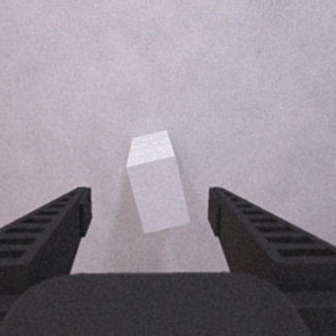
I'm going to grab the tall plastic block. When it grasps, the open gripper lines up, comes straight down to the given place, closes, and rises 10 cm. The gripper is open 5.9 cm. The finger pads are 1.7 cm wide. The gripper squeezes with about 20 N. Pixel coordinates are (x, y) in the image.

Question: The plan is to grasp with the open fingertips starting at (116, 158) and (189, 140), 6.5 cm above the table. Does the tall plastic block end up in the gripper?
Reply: Yes
